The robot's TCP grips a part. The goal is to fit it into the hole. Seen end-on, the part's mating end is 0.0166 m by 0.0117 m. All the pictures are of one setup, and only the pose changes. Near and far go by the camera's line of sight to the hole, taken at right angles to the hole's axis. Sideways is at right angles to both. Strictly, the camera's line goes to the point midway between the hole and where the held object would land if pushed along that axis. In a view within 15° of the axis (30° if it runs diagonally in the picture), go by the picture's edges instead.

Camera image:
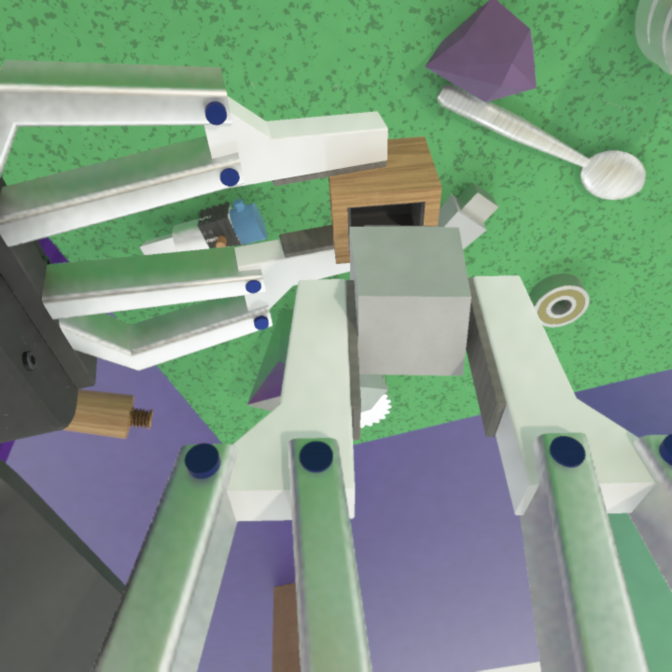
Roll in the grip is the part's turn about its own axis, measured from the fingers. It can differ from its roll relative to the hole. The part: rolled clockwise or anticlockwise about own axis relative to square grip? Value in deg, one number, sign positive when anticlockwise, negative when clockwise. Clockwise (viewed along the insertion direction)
0

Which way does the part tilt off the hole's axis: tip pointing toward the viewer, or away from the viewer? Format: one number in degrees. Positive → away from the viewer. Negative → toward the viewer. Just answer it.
+22

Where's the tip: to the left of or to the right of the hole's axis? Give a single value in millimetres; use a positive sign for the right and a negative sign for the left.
+2

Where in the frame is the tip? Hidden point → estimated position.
(399, 248)

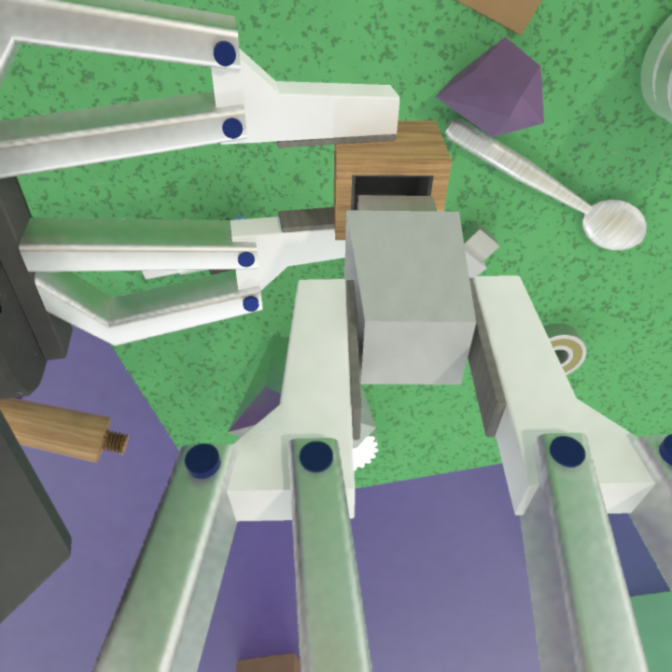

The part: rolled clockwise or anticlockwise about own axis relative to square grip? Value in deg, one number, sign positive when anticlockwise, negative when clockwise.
-2

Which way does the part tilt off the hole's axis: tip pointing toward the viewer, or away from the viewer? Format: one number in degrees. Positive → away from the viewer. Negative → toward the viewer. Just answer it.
0

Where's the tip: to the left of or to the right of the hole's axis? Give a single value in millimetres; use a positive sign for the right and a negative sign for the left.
0

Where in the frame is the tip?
(393, 217)

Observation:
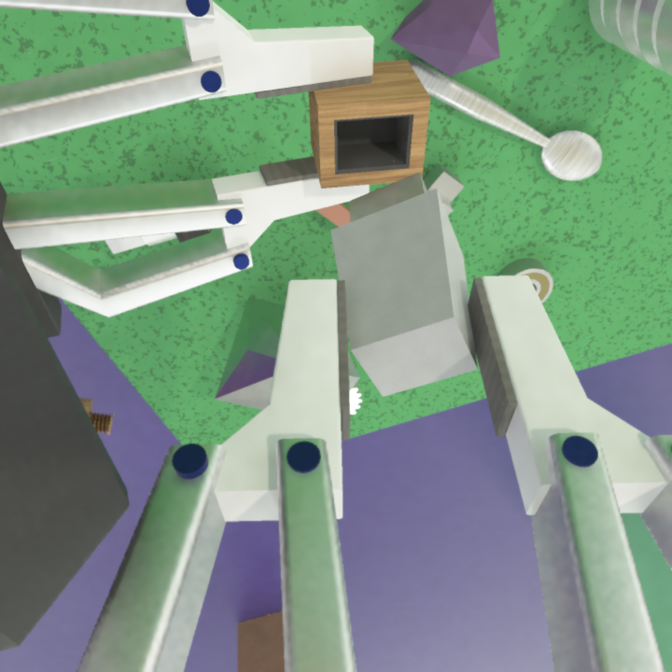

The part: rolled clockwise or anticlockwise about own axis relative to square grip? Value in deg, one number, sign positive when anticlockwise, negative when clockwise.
+25

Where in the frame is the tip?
(393, 205)
